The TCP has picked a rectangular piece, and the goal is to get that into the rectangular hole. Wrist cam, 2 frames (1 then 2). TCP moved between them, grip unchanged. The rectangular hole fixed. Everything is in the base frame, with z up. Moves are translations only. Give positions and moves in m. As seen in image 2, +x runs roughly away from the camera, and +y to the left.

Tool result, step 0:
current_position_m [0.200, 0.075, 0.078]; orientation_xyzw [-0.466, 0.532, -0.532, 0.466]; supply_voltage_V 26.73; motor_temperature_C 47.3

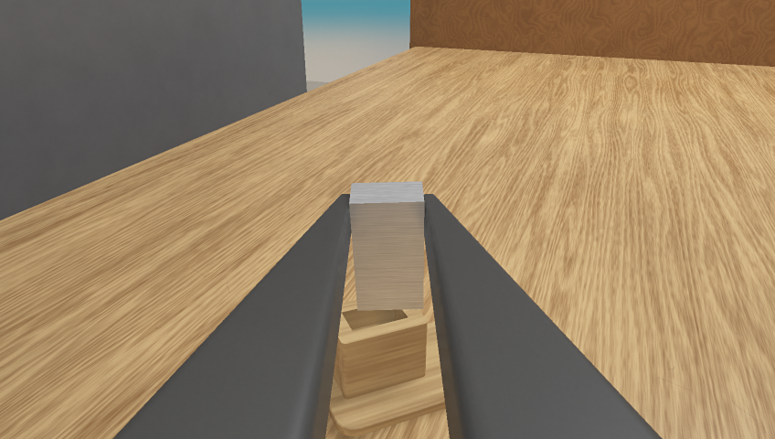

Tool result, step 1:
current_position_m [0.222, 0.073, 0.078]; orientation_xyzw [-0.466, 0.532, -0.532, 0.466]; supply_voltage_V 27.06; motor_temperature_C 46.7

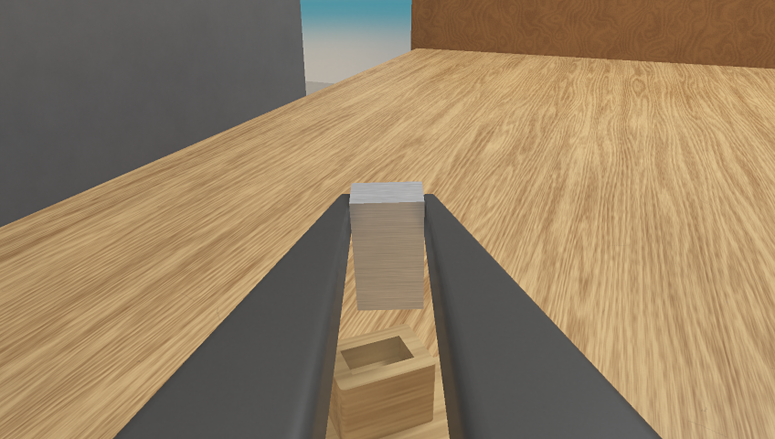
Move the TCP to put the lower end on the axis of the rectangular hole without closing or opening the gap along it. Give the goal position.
[0.218, 0.078, 0.078]
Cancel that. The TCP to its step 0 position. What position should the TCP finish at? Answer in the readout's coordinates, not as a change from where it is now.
[0.200, 0.075, 0.078]
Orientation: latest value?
[-0.466, 0.532, -0.532, 0.466]
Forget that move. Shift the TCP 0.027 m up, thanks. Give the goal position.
[0.222, 0.073, 0.105]
